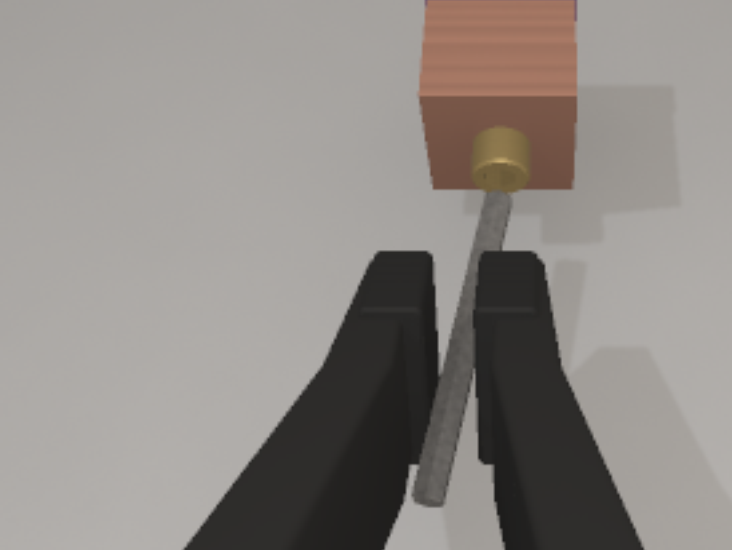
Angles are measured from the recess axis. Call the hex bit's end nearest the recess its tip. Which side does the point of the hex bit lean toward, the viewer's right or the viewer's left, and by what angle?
The viewer's right, 10°

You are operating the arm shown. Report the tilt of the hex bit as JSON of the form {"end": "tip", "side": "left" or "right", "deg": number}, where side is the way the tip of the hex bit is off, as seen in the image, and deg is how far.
{"end": "tip", "side": "right", "deg": 10}

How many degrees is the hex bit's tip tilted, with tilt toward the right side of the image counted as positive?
10°
